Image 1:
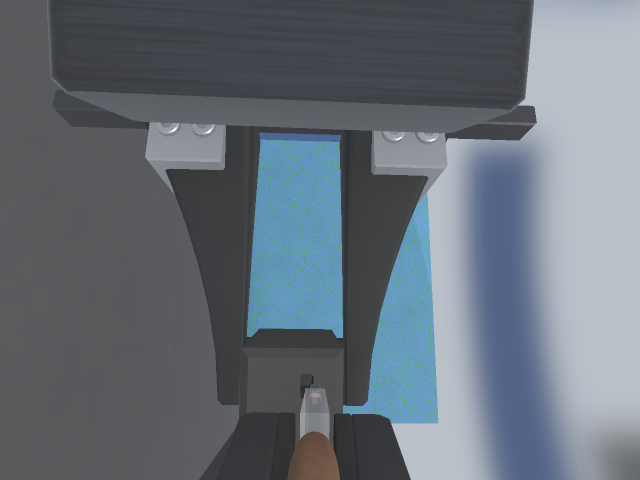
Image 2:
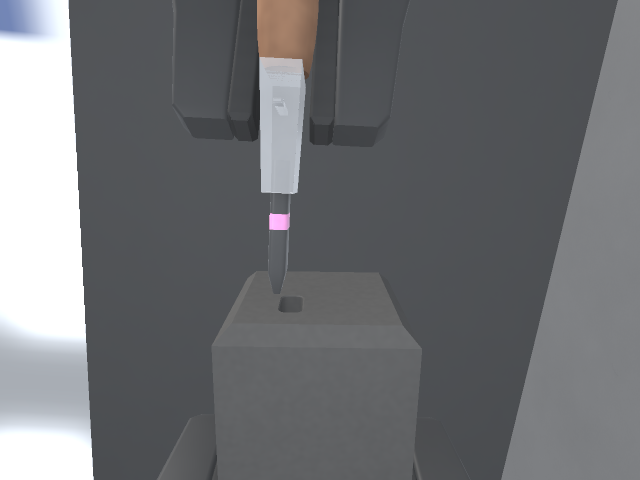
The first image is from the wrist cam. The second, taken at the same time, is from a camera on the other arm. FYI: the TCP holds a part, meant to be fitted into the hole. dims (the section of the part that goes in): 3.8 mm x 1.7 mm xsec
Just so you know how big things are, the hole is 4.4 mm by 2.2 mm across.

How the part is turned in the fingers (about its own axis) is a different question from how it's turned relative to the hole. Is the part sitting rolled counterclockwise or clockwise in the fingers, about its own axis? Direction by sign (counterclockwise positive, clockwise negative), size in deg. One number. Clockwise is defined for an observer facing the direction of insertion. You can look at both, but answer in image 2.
0

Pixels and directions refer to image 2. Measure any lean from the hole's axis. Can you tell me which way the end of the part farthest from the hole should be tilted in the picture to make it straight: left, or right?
Left

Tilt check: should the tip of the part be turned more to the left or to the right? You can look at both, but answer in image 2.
right

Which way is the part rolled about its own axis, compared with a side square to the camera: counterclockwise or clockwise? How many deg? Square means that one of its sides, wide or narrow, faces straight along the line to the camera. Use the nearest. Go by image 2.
Clockwise, 5°

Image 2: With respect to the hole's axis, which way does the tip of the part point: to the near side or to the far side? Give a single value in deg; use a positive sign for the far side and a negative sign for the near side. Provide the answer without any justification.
-6

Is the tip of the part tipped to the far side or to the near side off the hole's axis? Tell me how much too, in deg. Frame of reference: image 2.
Near side, 6°
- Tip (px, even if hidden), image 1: (315, 390)
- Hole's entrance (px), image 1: (306, 386)
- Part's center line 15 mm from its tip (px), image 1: (314, 430)
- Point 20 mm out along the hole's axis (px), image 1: (308, 426)
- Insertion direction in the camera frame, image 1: [-0.04, 0.10, 0.99]
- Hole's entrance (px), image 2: (291, 303)
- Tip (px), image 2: (277, 291)
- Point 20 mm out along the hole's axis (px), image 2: (291, 94)
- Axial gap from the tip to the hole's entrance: 1.1 mm
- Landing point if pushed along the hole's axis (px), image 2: (277, 302)
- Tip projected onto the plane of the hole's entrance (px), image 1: (315, 388)
